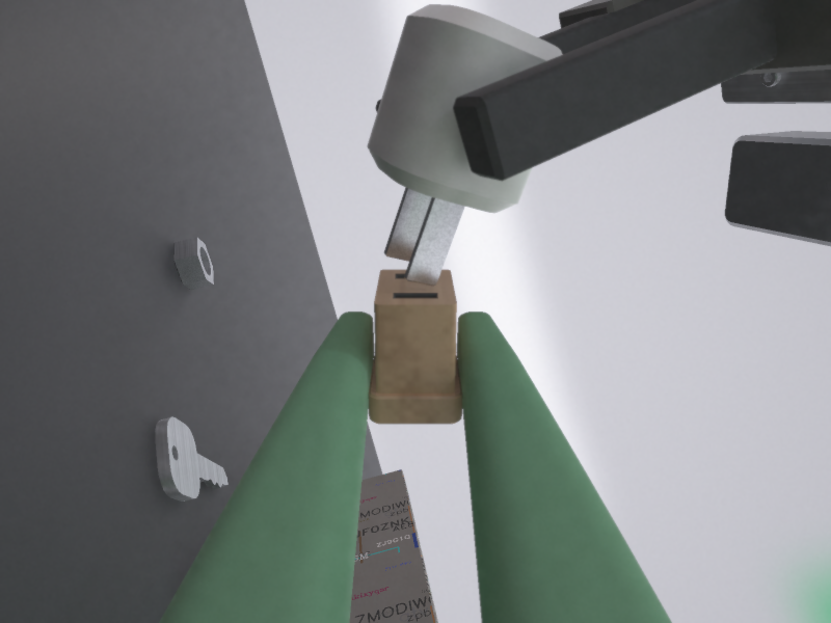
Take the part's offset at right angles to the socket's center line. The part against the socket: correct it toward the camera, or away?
toward the camera
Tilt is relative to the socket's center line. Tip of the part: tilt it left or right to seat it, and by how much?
Right by 18.9°
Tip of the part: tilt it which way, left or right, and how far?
18.9° to the right
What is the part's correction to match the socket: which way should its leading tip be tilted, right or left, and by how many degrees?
Right, 18.9 degrees
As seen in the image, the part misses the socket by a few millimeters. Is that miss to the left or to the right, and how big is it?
To the left, 1.4 mm
